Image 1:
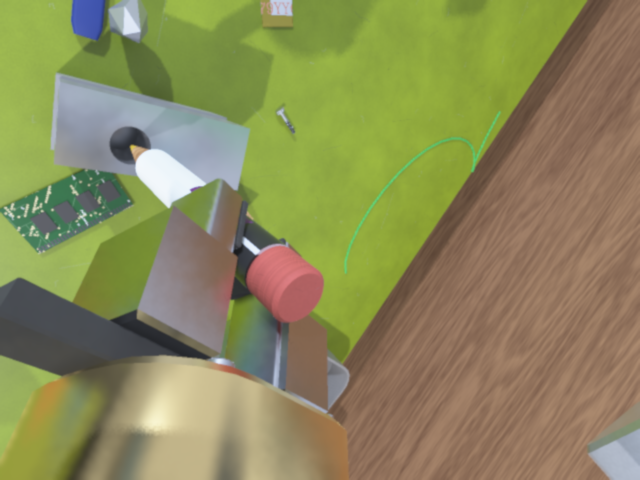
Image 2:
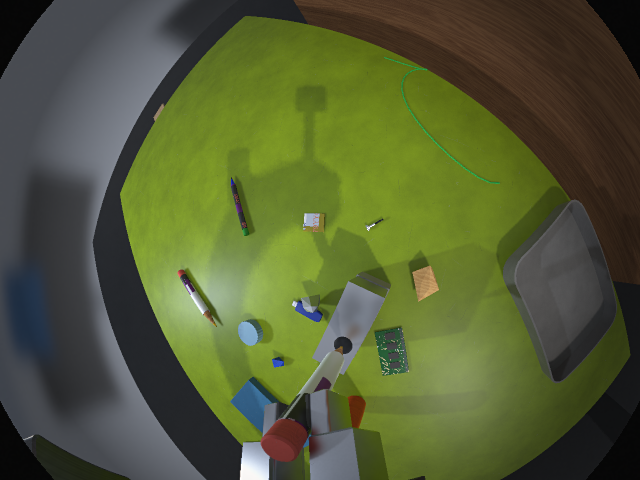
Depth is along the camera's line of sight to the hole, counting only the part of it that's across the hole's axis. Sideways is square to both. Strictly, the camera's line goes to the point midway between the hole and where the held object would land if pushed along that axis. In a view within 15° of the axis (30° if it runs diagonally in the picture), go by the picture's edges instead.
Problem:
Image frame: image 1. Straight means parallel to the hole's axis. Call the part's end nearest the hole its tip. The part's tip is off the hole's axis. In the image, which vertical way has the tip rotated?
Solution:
Up
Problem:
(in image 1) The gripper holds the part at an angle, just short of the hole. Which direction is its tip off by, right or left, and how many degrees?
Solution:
Left, 6 degrees
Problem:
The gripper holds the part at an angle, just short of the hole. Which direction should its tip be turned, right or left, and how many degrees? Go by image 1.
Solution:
Right, 6 degrees
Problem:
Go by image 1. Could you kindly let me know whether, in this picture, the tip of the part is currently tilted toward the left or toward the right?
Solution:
The tip is tilted toward the left.
